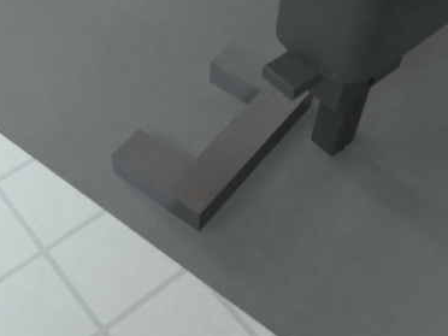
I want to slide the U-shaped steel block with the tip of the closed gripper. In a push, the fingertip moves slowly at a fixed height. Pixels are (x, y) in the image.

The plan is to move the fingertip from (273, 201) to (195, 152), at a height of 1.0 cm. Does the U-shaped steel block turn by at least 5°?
Yes.
